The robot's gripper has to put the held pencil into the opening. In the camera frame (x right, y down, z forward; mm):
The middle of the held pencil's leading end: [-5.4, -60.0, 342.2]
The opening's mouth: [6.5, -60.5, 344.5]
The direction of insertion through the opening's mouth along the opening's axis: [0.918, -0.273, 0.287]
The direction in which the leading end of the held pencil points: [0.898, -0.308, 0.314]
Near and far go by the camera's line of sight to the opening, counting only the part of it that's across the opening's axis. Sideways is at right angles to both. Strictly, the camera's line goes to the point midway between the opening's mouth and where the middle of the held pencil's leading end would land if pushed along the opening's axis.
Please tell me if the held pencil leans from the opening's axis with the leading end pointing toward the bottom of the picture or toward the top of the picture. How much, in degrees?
2° up
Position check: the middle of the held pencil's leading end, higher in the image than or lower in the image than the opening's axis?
higher
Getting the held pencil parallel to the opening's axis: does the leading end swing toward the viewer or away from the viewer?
toward
